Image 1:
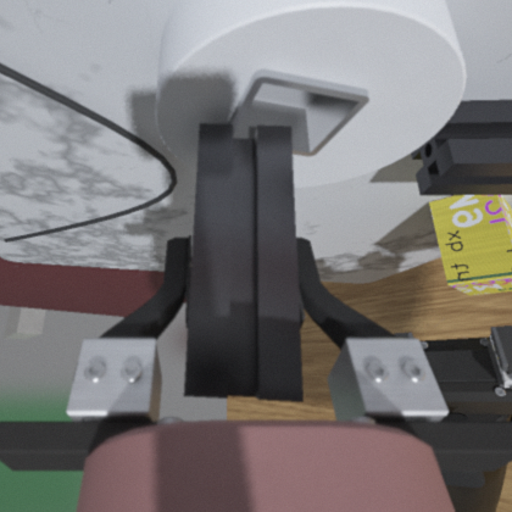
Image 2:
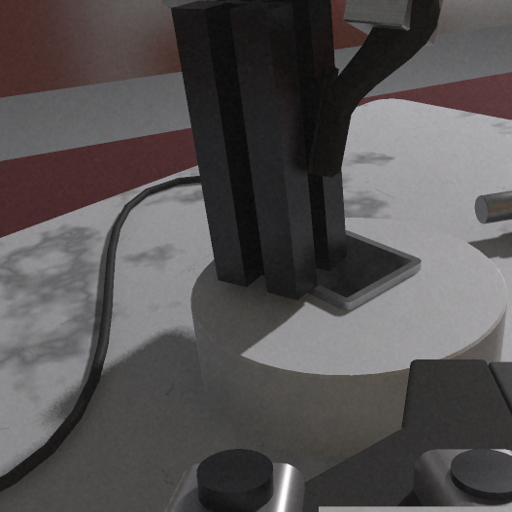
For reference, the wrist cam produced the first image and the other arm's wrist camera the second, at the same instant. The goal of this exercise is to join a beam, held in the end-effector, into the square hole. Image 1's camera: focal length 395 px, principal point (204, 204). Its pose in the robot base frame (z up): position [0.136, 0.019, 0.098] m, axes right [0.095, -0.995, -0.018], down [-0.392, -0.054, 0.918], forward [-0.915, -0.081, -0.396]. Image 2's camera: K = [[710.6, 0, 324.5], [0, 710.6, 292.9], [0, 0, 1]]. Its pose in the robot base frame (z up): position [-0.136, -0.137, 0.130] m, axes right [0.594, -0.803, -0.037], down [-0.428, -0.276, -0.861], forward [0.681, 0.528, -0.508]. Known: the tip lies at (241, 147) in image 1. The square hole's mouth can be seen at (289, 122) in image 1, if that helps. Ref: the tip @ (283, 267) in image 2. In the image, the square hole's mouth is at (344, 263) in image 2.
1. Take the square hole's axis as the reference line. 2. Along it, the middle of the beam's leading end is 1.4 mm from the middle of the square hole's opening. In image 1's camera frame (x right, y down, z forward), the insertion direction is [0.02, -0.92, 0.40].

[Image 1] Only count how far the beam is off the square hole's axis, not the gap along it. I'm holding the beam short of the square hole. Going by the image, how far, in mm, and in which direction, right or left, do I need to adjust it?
16.7 mm, right
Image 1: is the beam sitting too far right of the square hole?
no
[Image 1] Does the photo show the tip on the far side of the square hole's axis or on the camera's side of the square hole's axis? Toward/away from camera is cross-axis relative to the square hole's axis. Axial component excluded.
Far side
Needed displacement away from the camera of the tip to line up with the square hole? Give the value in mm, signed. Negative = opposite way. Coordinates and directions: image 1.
-11.4
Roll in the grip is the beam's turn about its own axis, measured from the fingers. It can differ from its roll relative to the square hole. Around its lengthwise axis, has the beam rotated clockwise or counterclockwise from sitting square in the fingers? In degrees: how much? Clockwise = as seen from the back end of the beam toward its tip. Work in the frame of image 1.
Counterclockwise, 1 degree
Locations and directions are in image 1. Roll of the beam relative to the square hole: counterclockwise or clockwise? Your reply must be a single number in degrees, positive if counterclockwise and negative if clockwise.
15
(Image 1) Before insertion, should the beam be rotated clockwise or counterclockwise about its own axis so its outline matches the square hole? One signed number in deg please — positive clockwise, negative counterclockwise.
15
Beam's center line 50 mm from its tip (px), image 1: (240, 286)
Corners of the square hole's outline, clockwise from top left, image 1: (263, 83), (359, 101), (310, 152), (230, 140)
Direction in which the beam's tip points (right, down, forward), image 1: [0.04, -0.93, 0.37]
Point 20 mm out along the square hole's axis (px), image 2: (343, 206)
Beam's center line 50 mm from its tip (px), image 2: (265, 114)
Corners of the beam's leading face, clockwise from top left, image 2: (217, 280), (271, 240), (347, 256), (298, 300)
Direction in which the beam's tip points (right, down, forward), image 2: [0.07, 0.86, 0.51]
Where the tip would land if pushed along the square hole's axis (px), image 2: (283, 271)
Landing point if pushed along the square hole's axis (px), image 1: (241, 144)
